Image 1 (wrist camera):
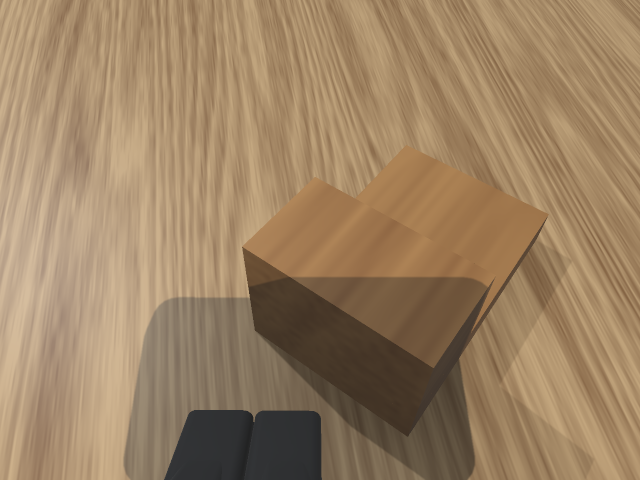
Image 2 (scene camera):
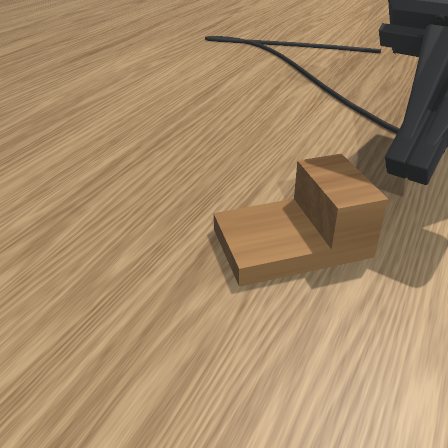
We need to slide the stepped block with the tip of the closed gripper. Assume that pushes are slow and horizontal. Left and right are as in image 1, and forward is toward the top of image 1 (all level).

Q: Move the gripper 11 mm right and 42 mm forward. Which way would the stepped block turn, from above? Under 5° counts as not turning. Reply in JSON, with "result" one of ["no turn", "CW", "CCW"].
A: {"result": "CW"}
